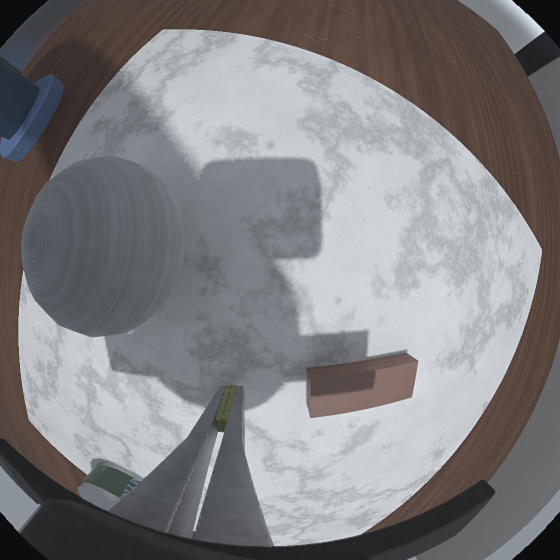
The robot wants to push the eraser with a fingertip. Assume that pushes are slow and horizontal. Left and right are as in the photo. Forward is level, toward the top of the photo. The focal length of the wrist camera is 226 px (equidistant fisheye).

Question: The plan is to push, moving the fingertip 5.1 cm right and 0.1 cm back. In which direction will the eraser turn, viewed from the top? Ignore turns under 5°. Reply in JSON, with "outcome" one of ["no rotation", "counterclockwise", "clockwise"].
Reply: {"outcome": "no rotation"}
